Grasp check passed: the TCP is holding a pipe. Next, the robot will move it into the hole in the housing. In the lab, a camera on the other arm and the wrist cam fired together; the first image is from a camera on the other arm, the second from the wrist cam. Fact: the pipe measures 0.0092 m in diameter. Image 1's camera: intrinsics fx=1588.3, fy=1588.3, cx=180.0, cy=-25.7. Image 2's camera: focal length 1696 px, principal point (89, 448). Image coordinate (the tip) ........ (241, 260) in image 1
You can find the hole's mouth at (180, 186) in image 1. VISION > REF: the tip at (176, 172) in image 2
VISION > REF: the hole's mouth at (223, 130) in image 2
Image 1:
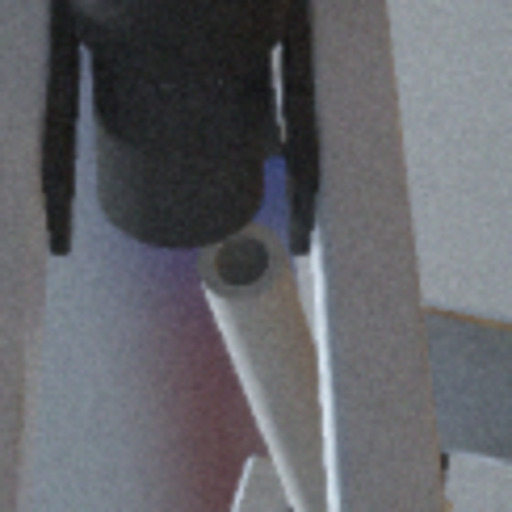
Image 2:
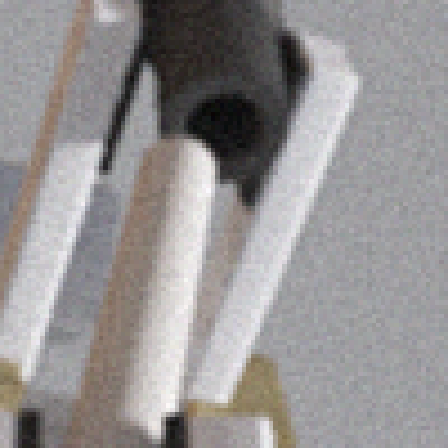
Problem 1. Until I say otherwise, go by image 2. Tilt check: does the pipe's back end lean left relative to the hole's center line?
yes
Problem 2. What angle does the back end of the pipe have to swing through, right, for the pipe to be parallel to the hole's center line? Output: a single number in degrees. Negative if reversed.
6
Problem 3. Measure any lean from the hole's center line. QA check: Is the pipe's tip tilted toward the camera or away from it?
The tip is tilted 16° away from the camera.
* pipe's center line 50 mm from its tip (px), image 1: (313, 460)
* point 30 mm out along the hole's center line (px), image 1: (180, 378)
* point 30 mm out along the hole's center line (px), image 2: (242, 285)
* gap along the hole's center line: 9.0 mm
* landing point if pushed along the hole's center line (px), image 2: (172, 129)
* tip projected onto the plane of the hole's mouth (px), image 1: (243, 198)
